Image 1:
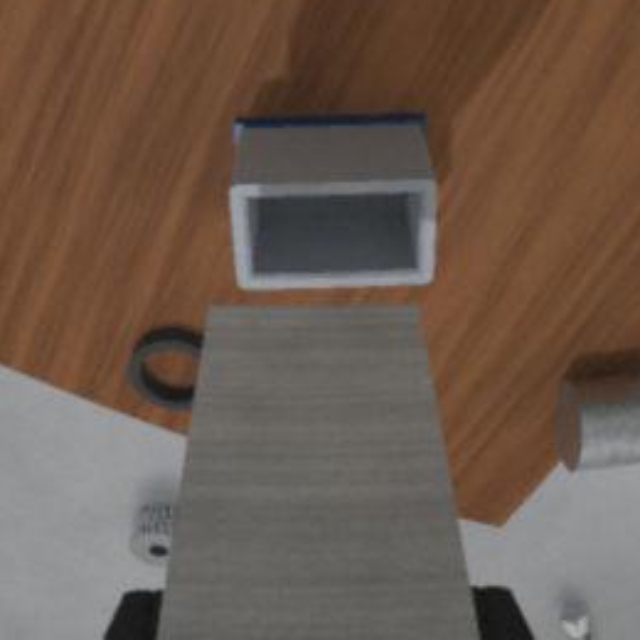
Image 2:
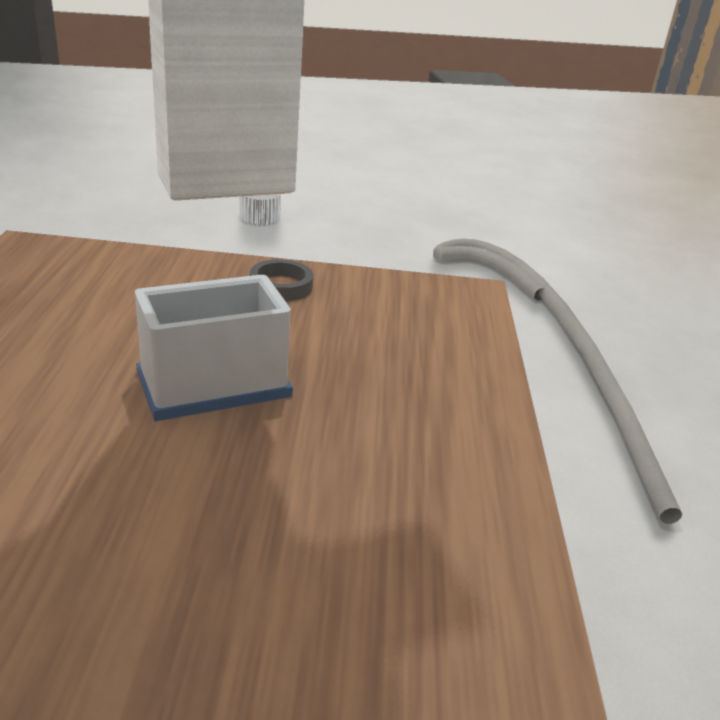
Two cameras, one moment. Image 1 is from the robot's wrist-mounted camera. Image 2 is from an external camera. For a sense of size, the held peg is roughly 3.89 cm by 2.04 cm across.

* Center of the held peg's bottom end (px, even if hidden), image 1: (313, 343)
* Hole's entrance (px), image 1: (334, 236)
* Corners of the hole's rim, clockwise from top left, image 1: (246, 199), (420, 193), (418, 271), (252, 276)
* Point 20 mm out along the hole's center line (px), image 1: (337, 285)
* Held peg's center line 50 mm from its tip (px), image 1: (316, 545)
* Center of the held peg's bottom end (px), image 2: (226, 186)
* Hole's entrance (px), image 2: (212, 300)
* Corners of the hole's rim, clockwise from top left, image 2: (146, 292), (258, 279), (278, 307), (160, 323)
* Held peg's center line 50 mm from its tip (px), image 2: (225, 15)
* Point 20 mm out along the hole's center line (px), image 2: (211, 246)
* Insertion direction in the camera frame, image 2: [-0.09, 0.84, 0.54]
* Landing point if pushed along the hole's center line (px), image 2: (227, 299)
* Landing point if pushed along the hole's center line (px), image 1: (312, 235)

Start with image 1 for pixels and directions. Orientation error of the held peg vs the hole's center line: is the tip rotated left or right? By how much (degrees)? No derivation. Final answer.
Left, 0.1°

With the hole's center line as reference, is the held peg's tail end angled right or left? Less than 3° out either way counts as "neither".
neither

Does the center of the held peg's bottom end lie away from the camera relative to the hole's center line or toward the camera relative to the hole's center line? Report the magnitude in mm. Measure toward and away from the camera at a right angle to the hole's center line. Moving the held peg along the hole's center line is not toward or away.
Toward, 0.7 mm

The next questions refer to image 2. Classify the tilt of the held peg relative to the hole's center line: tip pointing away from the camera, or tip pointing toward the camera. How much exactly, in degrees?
Away, 1.0°

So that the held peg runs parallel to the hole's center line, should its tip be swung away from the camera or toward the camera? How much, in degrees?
Toward, 1.0°
